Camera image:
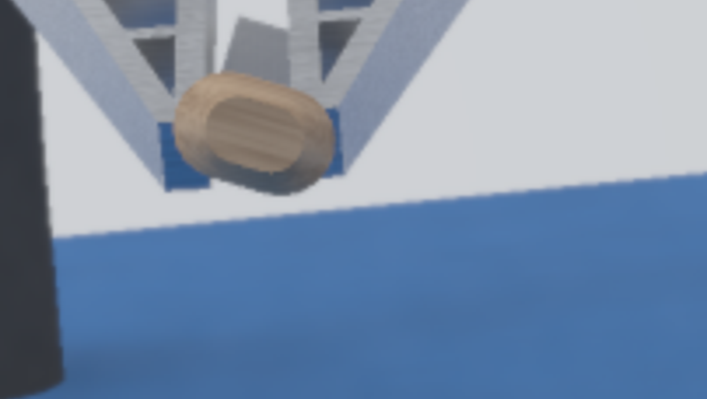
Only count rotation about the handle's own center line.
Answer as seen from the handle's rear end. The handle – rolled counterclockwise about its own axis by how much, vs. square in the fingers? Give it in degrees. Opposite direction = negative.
+22
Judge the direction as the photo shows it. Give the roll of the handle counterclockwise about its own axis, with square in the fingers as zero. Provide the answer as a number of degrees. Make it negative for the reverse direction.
-22
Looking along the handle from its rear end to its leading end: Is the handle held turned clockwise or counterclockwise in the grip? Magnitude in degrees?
22 degrees counterclockwise
